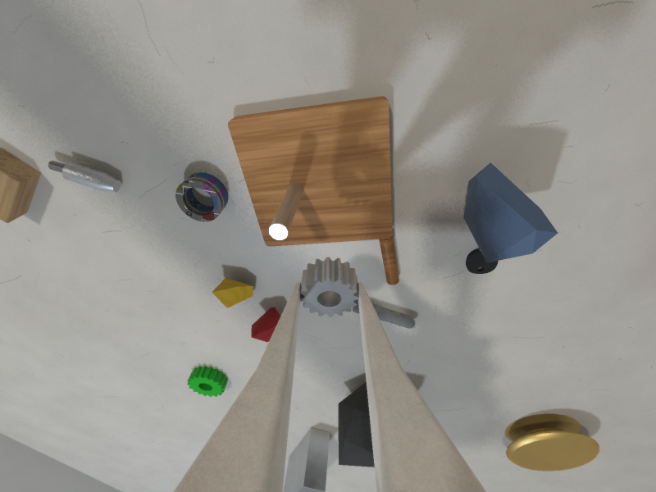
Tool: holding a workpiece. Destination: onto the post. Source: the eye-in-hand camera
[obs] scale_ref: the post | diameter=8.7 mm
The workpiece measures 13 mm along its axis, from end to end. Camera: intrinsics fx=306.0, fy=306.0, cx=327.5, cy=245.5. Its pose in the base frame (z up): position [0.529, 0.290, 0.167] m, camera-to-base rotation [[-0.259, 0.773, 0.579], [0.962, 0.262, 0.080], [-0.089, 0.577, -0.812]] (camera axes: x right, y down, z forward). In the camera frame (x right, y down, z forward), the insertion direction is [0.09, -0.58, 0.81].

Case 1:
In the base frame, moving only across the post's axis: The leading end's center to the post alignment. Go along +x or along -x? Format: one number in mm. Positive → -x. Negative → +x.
+15.2
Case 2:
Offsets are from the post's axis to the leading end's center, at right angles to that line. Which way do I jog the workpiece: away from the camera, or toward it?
toward
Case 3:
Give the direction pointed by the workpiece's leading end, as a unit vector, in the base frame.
[-0.06, -0.10, -0.99]
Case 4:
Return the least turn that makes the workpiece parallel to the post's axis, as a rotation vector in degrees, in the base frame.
[6, -4, 0]
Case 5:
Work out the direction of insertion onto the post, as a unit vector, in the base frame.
[0.00, 0.00, -1.00]
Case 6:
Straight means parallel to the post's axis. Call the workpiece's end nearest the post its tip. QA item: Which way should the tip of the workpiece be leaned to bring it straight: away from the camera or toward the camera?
The tip should be leaned 4° away from the camera.
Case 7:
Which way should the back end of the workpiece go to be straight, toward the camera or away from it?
Toward the camera, by 4°.
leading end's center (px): [329, 277]
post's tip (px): [278, 232]
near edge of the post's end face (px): [279, 224]
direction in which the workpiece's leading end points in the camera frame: [0.00, -0.65, 0.76]
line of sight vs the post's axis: 36°
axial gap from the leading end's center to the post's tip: 3.5 mm
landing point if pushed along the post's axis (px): [330, 272]
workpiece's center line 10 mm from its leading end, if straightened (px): [327, 291]
